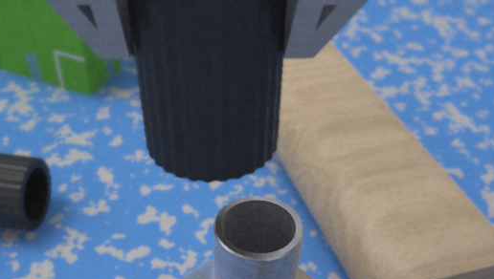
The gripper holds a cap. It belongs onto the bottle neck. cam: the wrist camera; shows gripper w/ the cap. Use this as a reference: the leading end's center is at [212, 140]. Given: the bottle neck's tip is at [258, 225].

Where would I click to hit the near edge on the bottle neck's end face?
[258, 259]
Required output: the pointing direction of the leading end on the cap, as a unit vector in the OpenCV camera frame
[0.03, 0.71, 0.71]
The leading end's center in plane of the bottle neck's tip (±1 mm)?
no
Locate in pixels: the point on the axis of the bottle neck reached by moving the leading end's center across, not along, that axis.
[263, 171]
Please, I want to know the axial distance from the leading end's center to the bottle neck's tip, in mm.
9.9
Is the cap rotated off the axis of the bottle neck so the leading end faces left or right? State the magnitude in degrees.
2° right
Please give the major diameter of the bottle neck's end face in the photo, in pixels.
90
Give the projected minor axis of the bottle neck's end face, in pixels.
64
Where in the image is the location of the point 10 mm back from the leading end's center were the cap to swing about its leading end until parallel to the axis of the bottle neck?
[212, 74]
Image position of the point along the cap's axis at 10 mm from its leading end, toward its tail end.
[209, 73]
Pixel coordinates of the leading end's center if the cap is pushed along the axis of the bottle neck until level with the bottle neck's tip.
[211, 194]
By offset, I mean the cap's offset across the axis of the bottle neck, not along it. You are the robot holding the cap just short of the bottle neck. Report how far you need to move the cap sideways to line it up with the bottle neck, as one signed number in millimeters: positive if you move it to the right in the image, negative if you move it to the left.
+6.9 mm
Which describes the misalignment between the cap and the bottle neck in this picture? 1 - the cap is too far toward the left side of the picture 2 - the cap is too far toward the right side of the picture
1
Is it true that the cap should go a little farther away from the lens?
No
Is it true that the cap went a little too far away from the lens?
Yes
